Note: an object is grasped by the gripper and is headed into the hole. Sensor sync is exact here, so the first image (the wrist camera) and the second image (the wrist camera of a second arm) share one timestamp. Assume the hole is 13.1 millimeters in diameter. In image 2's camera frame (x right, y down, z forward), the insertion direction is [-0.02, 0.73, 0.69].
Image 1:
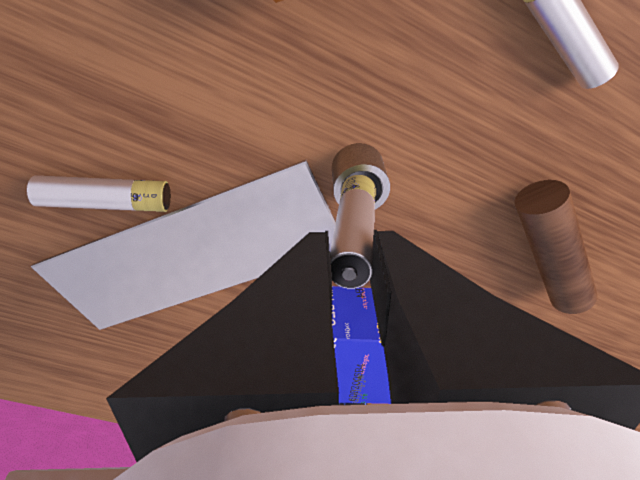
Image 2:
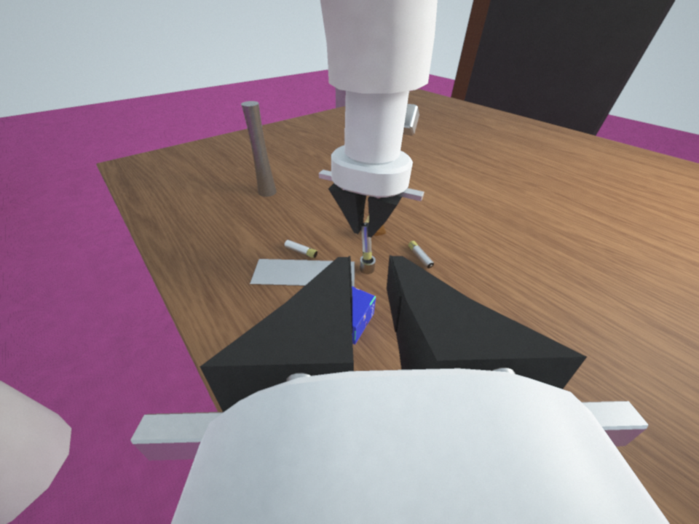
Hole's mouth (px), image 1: (361, 189)
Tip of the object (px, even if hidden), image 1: (358, 189)
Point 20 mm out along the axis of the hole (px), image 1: (368, 226)
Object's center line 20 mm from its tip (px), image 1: (355, 220)
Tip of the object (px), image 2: (367, 257)
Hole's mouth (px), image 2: (367, 259)
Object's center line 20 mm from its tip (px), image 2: (366, 243)
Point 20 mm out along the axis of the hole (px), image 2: (368, 247)
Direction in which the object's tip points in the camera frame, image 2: [0.08, 0.82, 0.57]
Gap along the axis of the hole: 2.0 mm
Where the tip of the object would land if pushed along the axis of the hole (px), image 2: (367, 258)
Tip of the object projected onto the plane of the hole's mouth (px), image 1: (358, 186)
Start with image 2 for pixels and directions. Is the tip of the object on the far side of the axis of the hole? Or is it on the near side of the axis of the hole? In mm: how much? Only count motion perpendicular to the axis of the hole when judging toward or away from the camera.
Far side, 1.6 mm
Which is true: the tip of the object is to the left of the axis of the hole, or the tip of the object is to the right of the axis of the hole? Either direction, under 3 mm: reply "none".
none
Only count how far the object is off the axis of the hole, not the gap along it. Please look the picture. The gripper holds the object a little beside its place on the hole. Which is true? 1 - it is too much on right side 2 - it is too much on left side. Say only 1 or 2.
2
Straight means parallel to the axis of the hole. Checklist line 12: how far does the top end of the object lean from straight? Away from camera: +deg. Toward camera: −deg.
8°
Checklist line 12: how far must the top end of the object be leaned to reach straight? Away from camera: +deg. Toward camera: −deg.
-8°
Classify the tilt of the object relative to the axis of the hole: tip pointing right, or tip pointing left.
Right
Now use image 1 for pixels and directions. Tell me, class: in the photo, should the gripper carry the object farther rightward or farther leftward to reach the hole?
It should carry it farther rightward.
